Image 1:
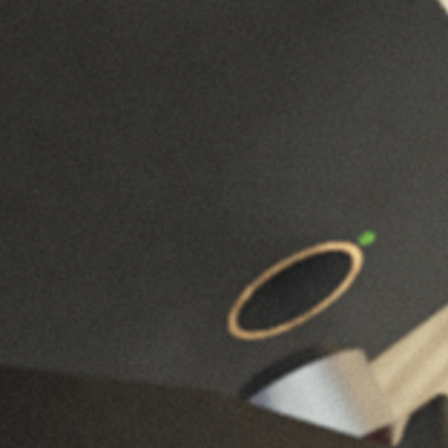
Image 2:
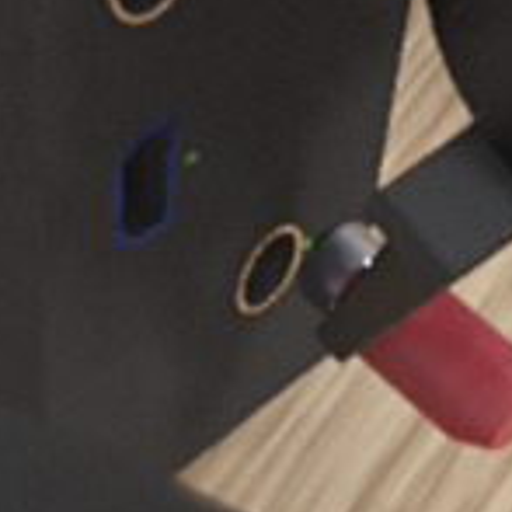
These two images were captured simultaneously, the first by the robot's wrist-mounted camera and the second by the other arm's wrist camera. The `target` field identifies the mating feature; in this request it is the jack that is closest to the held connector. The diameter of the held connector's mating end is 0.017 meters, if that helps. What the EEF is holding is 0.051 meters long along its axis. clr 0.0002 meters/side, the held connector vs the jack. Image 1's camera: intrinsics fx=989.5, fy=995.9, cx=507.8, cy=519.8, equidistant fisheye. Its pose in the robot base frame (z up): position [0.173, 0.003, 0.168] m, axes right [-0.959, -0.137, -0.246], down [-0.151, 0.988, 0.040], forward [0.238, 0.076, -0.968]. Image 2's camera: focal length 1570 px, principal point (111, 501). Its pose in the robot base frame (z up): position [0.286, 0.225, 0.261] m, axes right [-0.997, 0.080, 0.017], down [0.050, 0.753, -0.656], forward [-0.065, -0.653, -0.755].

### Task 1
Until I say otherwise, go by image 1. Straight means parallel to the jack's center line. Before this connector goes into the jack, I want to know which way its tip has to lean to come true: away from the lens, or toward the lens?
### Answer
Away from the lens
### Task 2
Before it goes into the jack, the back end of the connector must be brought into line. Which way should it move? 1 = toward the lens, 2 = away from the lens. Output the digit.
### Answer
1
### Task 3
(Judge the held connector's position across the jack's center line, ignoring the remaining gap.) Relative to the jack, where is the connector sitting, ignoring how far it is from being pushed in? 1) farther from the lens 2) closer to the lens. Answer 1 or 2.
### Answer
2
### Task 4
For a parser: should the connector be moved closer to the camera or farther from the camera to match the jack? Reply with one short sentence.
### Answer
It should be moved farther from the camera.
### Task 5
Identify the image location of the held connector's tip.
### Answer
(286, 368)
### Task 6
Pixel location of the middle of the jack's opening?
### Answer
(295, 291)
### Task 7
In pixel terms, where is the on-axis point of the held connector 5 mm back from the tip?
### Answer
(306, 407)
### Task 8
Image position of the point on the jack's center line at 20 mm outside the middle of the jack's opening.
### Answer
(373, 421)
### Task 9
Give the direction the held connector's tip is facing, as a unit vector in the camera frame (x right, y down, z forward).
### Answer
[-0.47, -0.88, -0.04]
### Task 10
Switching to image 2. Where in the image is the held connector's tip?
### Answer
(321, 251)
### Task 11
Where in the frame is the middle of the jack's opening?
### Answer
(270, 269)
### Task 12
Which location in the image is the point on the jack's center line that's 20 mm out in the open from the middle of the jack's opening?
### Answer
(348, 317)
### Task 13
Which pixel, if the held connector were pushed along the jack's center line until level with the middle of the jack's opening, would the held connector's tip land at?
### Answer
(270, 222)
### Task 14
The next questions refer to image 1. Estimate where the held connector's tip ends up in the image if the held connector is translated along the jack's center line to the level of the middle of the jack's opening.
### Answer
(235, 281)
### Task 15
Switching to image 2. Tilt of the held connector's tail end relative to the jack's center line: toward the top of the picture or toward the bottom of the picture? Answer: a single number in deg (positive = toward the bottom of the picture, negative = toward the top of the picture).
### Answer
9
